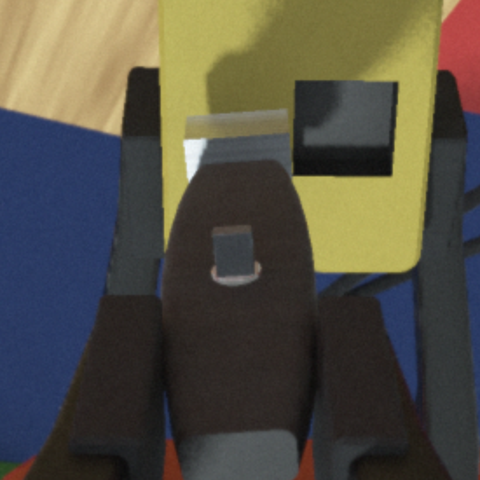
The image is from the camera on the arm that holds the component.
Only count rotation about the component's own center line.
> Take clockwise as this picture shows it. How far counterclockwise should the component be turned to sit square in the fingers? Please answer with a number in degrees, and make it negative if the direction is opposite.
-5
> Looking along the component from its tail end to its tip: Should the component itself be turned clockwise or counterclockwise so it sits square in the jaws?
clockwise
